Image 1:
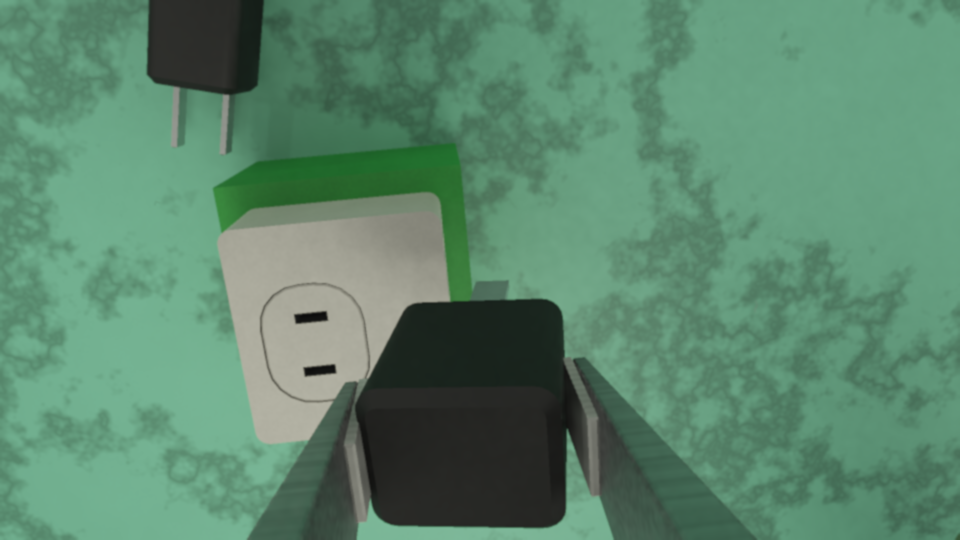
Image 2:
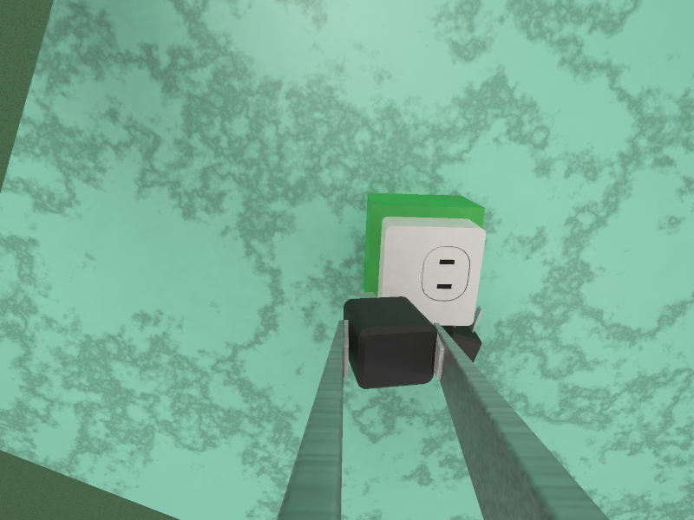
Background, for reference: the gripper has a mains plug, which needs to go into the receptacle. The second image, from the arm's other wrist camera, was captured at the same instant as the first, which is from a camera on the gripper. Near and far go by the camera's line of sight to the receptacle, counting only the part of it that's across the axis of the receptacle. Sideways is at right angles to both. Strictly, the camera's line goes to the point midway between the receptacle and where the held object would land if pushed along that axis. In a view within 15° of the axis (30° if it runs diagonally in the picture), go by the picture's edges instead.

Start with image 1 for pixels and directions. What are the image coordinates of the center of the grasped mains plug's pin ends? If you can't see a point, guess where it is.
[495, 313]
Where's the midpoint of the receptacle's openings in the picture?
[315, 344]
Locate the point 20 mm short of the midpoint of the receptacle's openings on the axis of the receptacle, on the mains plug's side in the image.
[299, 384]
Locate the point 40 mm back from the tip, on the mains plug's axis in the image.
[467, 434]
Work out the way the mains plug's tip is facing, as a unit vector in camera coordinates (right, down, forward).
[0.12, -0.37, 0.92]
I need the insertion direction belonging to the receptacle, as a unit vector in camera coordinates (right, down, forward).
[-0.06, -0.29, 0.95]
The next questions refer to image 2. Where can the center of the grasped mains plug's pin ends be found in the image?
[365, 307]
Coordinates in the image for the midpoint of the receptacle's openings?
[445, 274]
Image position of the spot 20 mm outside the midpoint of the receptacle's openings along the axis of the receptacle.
[456, 290]
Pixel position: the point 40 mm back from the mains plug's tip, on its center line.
[392, 348]
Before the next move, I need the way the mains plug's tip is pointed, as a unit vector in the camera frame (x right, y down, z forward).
[-0.18, -0.24, 0.95]
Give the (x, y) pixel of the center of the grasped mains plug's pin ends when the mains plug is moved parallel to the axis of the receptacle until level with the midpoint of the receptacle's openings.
[363, 291]
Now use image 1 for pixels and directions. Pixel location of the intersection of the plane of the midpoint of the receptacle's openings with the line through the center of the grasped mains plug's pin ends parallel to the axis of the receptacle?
[488, 284]
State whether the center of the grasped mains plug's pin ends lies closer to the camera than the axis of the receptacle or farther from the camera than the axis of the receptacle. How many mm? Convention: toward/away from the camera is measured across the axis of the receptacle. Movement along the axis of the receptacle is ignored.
Closer, 18.8 mm
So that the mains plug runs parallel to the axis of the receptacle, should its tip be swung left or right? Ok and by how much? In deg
Left, 10 degrees
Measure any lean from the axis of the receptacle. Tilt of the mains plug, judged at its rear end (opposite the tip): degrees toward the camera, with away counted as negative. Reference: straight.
-6°
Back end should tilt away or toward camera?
toward
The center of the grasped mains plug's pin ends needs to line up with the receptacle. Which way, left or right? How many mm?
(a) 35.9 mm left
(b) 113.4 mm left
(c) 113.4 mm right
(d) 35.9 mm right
a
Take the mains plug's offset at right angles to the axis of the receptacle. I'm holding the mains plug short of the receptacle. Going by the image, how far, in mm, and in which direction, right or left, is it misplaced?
35.9 mm, right
